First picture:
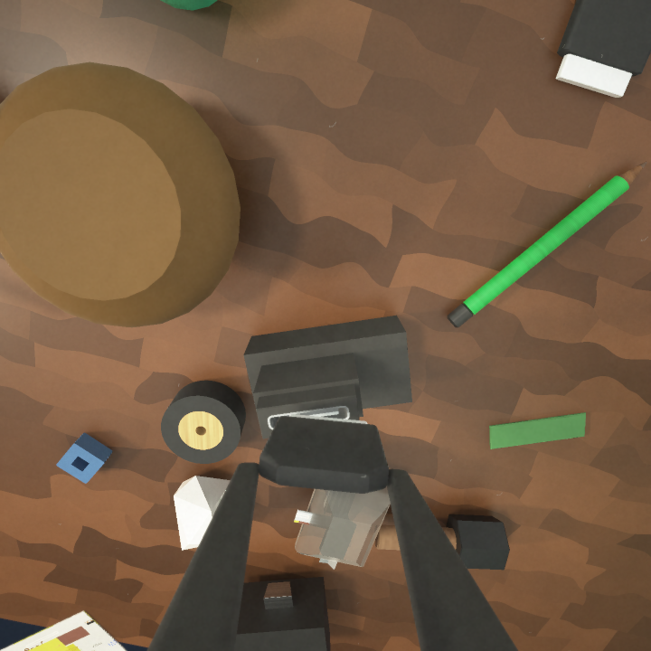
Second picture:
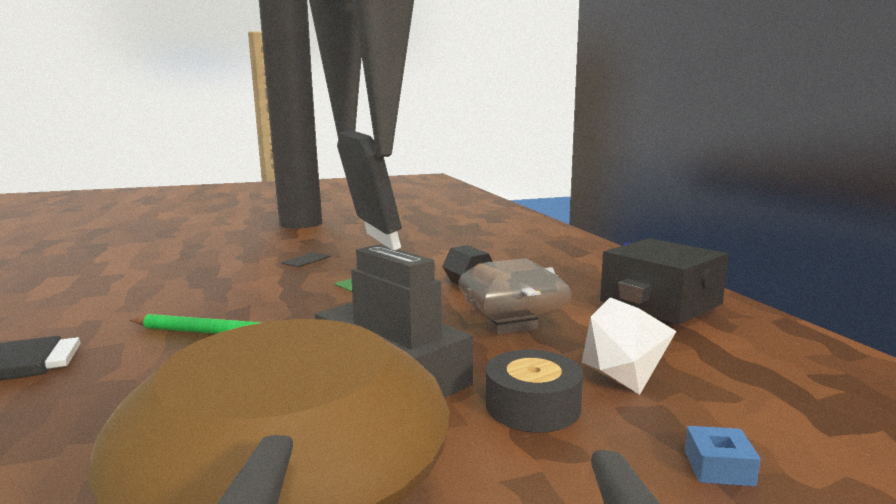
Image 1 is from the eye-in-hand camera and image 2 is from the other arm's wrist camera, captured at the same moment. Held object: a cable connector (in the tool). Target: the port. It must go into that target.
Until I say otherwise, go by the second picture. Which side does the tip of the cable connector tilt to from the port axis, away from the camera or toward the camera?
away

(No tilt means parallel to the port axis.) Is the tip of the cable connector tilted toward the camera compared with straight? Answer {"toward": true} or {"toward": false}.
{"toward": false}

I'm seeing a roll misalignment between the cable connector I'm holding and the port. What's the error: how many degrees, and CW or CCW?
13° CW

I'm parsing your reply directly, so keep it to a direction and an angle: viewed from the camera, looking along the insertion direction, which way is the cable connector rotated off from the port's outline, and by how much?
clockwise 13°

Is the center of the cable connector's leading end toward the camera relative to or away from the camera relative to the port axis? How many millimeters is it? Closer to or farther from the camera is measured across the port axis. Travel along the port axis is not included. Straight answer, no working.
away, 6.1 mm

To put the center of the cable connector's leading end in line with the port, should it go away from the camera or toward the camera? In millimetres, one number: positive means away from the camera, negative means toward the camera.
-6.1

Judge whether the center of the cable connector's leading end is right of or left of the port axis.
left

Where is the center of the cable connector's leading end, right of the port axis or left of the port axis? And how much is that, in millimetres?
left, 4.3 mm

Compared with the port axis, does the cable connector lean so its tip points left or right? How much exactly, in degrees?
right, 12°

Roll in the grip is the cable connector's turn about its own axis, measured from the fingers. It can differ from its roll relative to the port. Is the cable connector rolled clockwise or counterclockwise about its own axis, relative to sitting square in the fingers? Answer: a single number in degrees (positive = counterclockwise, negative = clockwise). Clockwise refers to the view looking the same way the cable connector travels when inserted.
-1

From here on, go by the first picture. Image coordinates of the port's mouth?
(308, 417)

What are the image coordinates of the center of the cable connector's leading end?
(327, 422)

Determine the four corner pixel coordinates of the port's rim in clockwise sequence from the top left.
(268, 417), (346, 407), (348, 418), (271, 428)

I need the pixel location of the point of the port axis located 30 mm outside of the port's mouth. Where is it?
(306, 467)

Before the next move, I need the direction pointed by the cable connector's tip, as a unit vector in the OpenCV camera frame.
[0.03, -0.07, 1.00]

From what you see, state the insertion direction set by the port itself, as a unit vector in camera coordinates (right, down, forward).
[-0.02, -0.33, 0.94]

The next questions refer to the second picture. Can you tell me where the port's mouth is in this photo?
(393, 254)

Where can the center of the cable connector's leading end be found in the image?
(383, 240)

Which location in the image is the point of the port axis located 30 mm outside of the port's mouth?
(391, 187)

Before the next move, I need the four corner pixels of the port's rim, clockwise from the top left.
(369, 249), (377, 247), (420, 259), (411, 261)

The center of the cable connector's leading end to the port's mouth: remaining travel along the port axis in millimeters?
5.0 mm

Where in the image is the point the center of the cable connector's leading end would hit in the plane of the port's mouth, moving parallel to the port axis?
(383, 250)

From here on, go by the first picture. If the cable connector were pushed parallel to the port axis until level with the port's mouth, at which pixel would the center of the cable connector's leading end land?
(327, 415)

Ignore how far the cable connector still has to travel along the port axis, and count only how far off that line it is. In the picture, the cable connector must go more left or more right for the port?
More left

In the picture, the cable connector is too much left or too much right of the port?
Too much right
